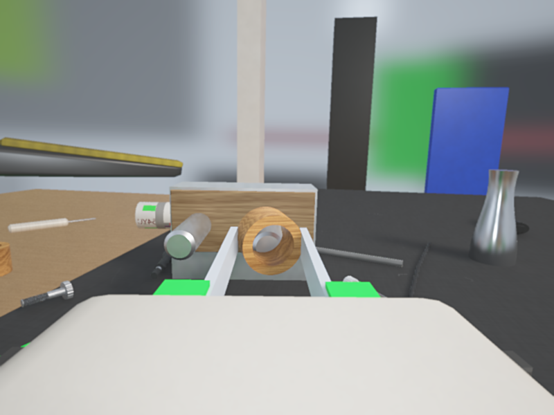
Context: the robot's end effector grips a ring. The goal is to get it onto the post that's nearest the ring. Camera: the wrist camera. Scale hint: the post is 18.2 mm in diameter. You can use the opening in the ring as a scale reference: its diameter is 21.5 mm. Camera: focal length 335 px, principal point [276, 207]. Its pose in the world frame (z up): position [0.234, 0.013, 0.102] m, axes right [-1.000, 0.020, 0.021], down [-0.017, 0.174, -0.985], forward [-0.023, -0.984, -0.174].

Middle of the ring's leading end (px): [264, 233]
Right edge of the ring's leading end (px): [290, 233]
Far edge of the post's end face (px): [267, 259]
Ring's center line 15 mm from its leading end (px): [270, 241]
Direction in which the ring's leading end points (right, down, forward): [-0.26, -0.20, 0.94]
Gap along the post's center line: 4.5 mm
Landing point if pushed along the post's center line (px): [264, 231]

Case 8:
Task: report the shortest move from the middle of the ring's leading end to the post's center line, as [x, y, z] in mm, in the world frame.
[-2.4, 0.0, -9.3]

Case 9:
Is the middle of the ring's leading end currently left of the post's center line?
Yes

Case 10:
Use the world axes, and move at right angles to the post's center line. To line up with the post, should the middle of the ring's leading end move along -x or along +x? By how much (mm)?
2.4 mm -x

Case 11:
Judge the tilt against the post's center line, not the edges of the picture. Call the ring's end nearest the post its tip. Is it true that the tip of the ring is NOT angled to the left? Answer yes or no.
no

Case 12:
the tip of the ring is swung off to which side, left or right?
left

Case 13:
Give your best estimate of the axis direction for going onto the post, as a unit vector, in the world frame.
[0.00, -1.00, 0.00]

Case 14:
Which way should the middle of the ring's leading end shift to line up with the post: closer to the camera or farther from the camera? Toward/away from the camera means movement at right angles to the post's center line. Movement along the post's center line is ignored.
Farther

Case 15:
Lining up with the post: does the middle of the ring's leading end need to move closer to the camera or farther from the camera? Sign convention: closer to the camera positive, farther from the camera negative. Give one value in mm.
-9.2

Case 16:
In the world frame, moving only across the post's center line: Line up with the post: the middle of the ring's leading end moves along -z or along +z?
-z
